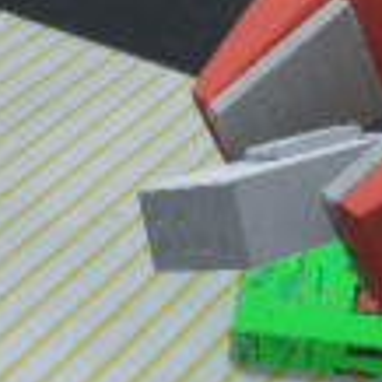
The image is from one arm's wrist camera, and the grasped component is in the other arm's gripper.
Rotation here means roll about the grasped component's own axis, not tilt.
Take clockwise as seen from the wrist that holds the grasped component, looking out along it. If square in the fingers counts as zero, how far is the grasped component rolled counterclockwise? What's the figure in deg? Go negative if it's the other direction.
-30

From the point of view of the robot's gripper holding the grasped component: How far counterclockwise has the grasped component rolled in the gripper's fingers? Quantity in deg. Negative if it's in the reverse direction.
-30
